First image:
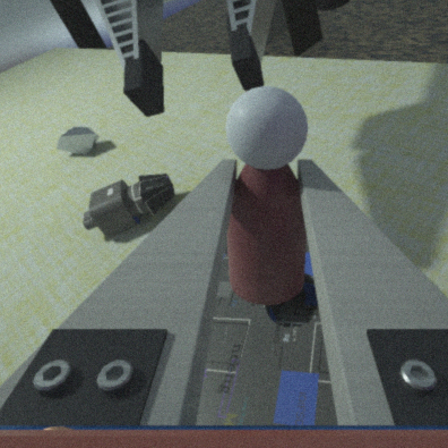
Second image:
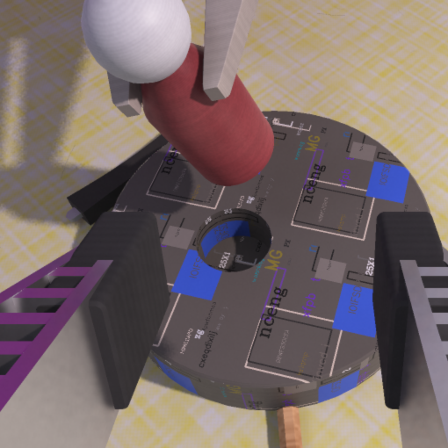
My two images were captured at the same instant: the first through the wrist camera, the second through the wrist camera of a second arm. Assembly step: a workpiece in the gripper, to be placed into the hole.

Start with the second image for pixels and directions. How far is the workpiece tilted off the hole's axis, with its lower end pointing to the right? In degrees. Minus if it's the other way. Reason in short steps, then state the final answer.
Lower end at [235, 148]
50 mm back along its center line: [151, 45]
If it were straight, that would be at [211, 8]
The difference has a component of 66.5 px to the left
At about 4.24 px/mm, that's 66.5 / 4.24 = 15.7 mm
Its top leans asin(15.7 / 50) = 18° that way, so its lower end points to the right
So: 18
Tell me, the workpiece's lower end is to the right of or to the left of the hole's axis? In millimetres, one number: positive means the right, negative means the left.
5.9
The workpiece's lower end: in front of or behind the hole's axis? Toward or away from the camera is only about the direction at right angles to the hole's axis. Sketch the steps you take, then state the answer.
The second image: lower end at [235, 148], hole at [233, 239]
The first image: lower end at [266, 278], hole at [294, 298]
Let g be the gap along the axis, d the offset away from the second image's camera, and s the offset to the right in the second image
s ≈ 5.9 mm
In the second image it looks 27.9 mm out along the axis: 0.56 g + 0.83 d - 0.02 s = 27.9
In the first image it looks 9.9 mm out along the axis: 0.58 g - 0.82 d + 0.03 s = 9.9
Solving: g = 33.0 mm, d = 11.5 mm
So: Behind
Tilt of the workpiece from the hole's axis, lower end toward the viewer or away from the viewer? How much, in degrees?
Away, 8°
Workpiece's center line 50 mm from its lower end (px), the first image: [266, 147]
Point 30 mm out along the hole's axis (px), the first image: [276, 254]
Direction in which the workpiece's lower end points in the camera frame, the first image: [0.00, 0.90, 0.43]
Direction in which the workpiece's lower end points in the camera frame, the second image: [0.26, 0.31, 0.92]
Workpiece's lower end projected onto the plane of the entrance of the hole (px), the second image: [245, 210]
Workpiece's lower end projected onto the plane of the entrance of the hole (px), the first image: [289, 326]
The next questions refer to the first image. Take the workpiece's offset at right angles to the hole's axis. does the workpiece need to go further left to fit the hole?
no
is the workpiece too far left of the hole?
yes
